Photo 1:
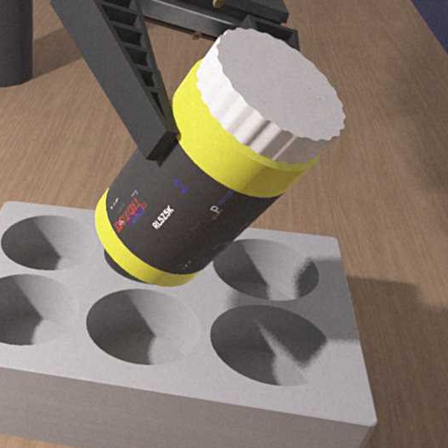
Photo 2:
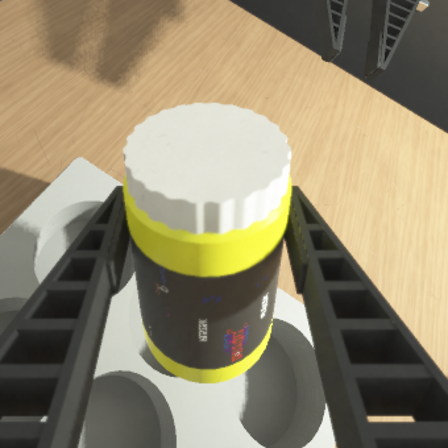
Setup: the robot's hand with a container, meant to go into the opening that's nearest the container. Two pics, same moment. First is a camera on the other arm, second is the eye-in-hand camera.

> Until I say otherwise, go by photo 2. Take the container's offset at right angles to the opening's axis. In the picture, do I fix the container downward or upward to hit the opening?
Fix it upward in the picture.
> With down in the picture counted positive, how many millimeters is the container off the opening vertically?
8.4 mm
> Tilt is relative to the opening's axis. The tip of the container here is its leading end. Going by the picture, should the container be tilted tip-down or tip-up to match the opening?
tip-up
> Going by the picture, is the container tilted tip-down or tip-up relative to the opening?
tip-down
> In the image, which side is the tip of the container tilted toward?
Right
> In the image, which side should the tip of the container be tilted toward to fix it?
Left
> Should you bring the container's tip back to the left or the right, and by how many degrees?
The left, 17°
